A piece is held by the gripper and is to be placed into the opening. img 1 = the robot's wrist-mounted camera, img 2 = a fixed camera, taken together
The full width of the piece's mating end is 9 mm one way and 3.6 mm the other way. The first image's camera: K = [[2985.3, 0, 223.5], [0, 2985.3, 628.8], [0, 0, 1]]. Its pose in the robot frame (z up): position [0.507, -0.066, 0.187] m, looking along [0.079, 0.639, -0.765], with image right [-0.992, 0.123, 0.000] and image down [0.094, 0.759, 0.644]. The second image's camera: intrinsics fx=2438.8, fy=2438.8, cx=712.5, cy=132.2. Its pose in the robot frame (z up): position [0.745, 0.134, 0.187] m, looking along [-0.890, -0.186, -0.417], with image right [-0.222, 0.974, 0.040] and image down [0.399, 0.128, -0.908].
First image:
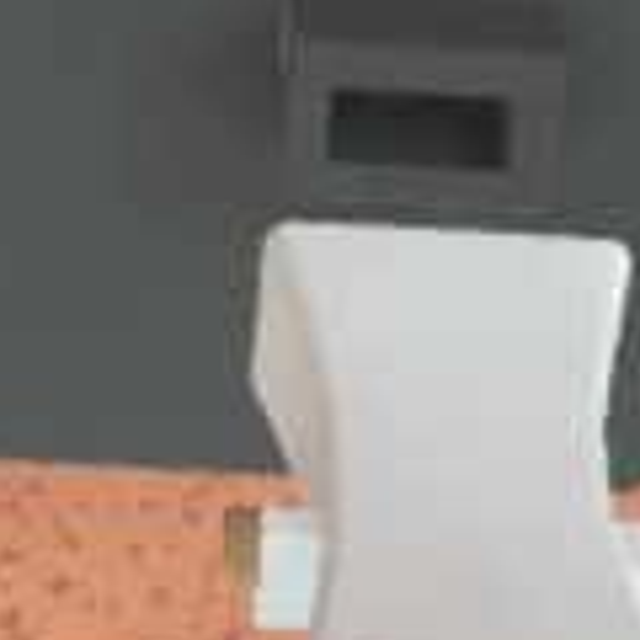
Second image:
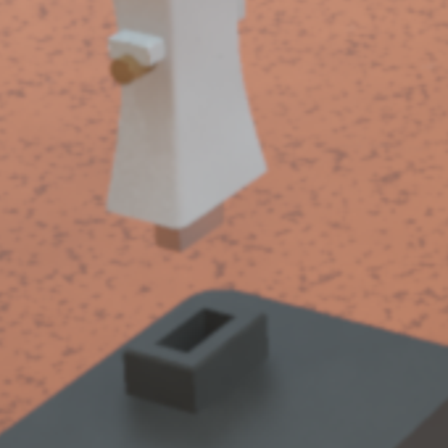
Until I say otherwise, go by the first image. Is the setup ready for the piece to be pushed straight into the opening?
Yes. It's lined up and straight, so guide it straight in.
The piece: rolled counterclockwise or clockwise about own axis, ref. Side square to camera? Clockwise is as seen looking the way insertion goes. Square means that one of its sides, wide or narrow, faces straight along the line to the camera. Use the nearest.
clockwise
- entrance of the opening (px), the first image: (419, 130)
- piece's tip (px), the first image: (431, 255)
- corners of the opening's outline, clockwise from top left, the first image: (332, 87), (515, 98), (504, 172), (324, 161)
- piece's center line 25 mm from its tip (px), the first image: (460, 549)
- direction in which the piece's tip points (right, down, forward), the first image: [0.00, -0.64, 0.77]
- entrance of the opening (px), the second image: (195, 330)
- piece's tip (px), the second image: (190, 235)
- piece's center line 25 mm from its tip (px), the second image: (179, 40)
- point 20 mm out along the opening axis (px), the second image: (187, 181)
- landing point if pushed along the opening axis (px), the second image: (195, 330)
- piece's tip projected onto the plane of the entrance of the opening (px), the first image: (419, 130)
